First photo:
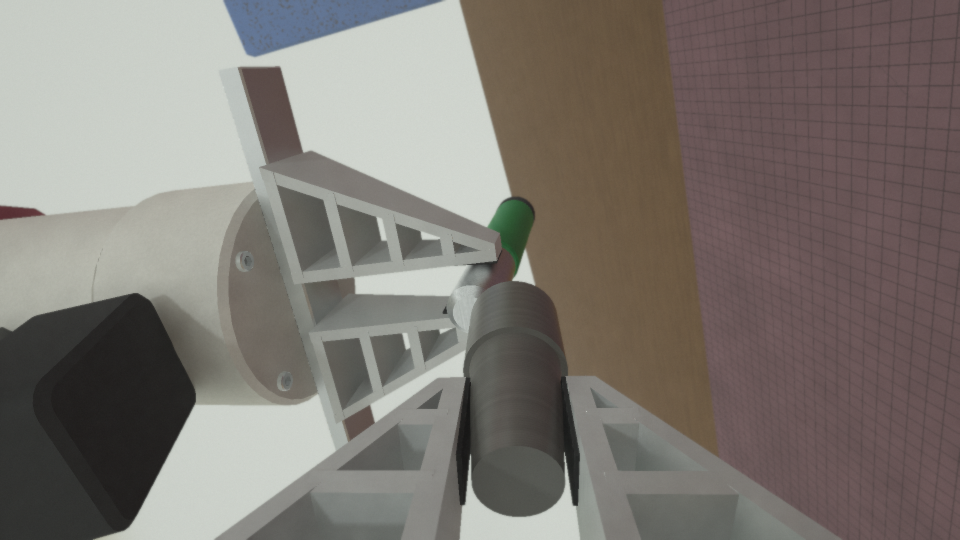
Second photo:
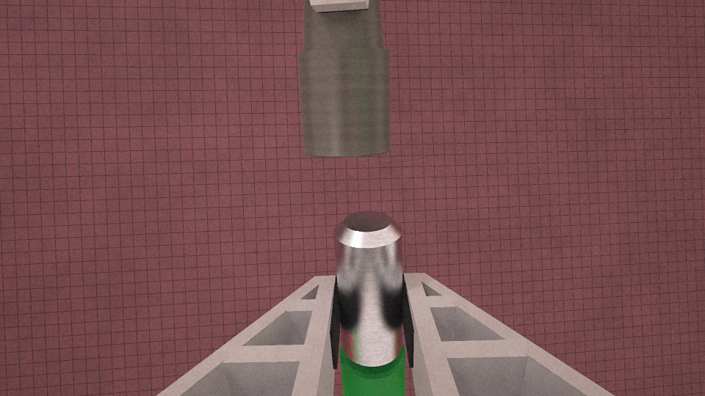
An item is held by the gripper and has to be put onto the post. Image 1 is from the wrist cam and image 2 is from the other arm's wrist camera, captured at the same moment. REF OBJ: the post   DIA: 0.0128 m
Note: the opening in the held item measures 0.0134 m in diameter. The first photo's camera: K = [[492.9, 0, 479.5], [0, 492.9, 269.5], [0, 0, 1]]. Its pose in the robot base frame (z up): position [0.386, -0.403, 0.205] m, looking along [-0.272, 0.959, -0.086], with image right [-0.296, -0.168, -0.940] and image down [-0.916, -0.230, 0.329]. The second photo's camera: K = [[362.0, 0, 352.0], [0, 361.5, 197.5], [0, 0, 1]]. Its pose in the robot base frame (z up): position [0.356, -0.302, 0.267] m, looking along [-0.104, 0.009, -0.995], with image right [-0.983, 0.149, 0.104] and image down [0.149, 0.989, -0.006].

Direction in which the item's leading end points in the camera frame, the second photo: [0.03, 0.97, 0.25]
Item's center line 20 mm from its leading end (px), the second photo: (343, 45)
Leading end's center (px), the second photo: (347, 151)
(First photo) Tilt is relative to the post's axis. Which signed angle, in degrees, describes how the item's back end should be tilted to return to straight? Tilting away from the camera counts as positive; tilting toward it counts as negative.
+3°
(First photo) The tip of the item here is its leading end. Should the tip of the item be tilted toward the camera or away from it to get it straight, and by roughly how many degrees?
Toward the camera, 3°
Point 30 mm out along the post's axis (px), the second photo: (360, 43)
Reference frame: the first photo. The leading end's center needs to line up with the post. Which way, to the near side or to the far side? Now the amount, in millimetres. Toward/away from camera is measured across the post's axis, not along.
Far side, 8.1 mm
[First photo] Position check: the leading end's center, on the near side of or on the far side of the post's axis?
Near side
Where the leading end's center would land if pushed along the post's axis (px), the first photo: (519, 298)
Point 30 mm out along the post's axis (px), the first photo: (435, 394)
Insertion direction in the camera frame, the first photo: [0.19, -0.38, 0.90]
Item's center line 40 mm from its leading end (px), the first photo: (517, 469)
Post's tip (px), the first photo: (471, 314)
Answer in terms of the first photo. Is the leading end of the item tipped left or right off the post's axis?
Left
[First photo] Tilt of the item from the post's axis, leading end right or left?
Left
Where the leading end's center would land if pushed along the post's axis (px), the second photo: (350, 197)
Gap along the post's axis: 10.0 mm
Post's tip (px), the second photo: (367, 220)
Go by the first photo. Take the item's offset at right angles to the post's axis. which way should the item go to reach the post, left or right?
left
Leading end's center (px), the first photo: (513, 320)
